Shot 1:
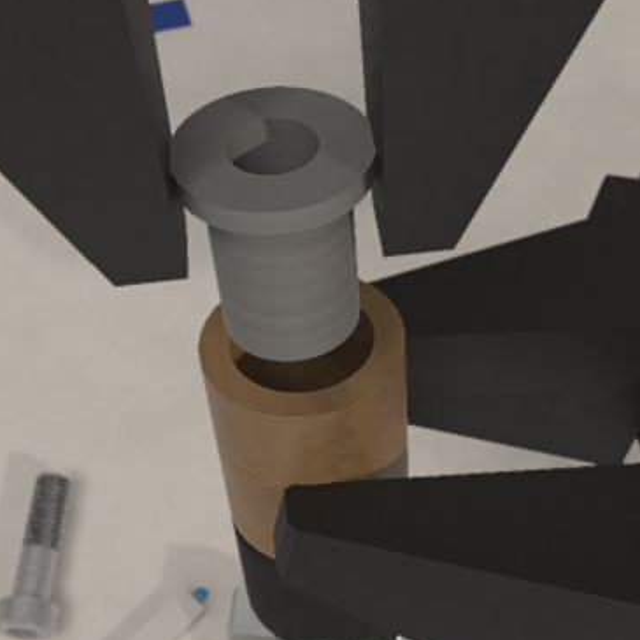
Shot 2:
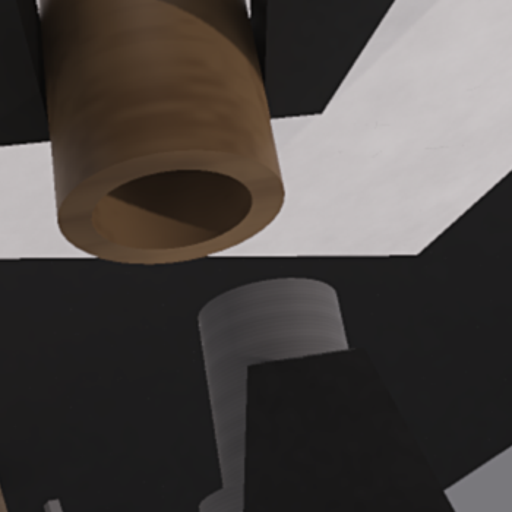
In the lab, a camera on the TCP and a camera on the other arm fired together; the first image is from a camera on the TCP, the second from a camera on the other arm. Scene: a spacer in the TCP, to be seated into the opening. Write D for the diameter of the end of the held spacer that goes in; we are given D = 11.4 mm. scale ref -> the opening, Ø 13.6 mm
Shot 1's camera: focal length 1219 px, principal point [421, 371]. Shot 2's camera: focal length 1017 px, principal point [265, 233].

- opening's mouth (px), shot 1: [301, 338]
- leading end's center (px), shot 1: [292, 311]
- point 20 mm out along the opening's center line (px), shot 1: [282, 164]
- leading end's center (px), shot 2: [267, 309]
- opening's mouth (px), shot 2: [173, 212]
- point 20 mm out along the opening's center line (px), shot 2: [206, 443]
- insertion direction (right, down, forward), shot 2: [-0.17, -0.88, 0.45]
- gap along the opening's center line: 0.010 m
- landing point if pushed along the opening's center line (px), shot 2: [248, 205]
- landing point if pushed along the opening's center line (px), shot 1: [301, 390]
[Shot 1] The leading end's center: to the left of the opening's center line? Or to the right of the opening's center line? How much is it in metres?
left, 0.001 m
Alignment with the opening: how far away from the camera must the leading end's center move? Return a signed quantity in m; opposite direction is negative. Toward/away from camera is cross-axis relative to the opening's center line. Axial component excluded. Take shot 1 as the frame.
0.006
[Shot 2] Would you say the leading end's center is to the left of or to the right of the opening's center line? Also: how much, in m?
right, 0.006 m
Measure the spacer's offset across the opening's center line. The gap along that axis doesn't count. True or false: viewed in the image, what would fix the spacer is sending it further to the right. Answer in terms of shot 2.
False
